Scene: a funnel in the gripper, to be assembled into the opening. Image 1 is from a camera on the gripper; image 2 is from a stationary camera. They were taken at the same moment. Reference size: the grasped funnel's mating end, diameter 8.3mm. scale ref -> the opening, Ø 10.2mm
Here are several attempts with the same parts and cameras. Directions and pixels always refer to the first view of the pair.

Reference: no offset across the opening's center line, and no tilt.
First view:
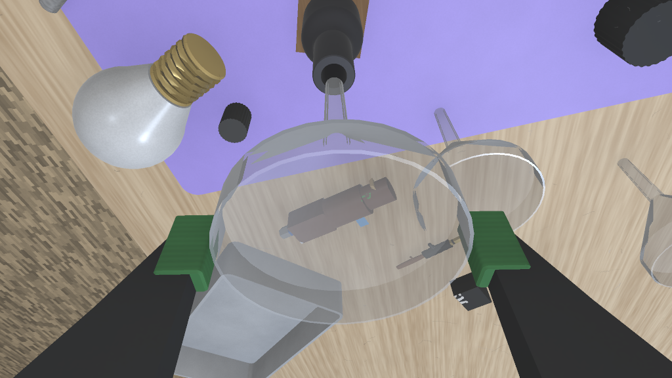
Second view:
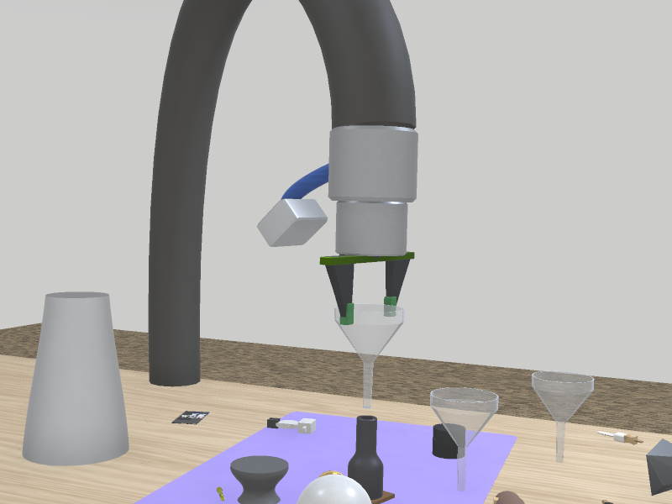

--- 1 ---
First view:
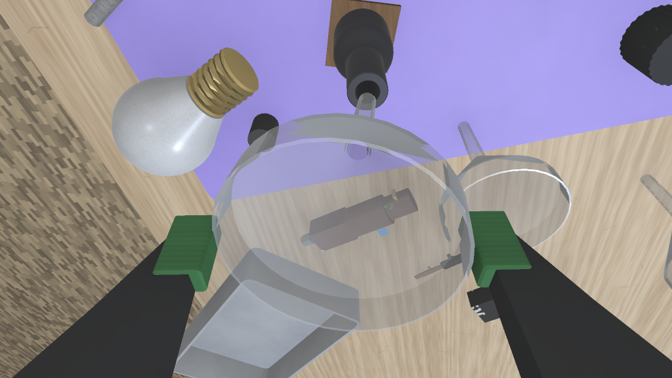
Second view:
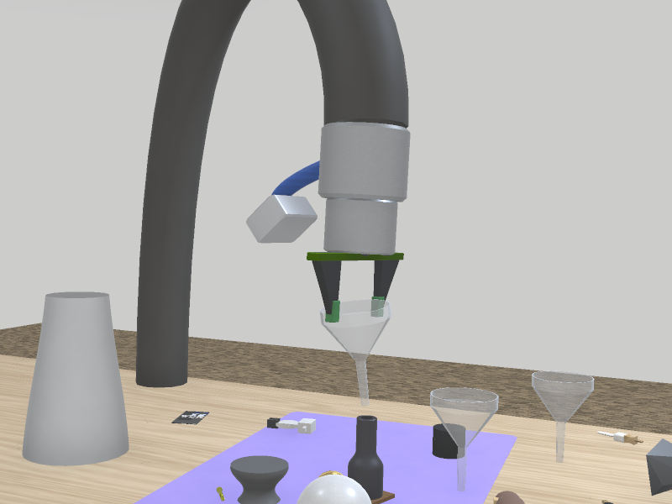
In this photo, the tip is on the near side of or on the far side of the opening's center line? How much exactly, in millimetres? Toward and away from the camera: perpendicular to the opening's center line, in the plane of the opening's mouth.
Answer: Near side, 1 mm
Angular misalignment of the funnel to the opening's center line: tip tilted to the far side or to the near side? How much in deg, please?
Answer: Far side, 5°

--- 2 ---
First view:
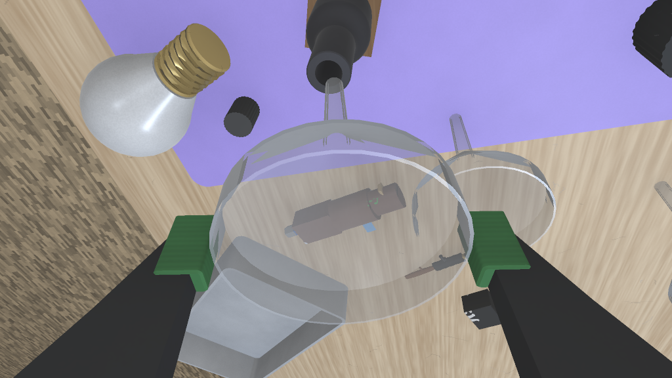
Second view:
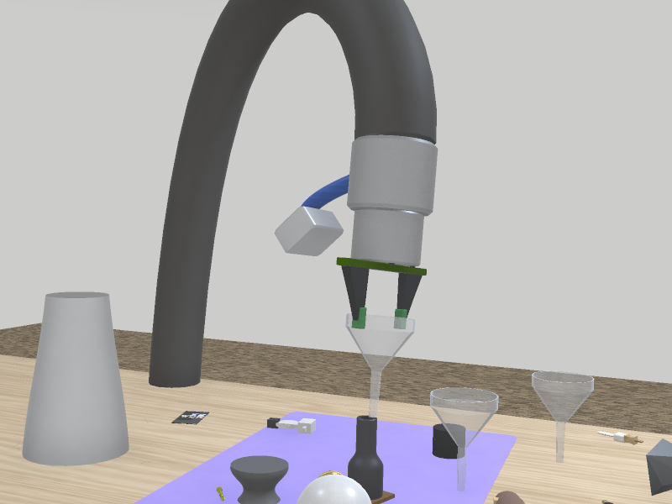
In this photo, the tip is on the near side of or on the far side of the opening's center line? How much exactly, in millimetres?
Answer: Far side, 4 mm
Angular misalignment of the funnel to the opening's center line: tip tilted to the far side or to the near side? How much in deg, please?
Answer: Far side, 1°
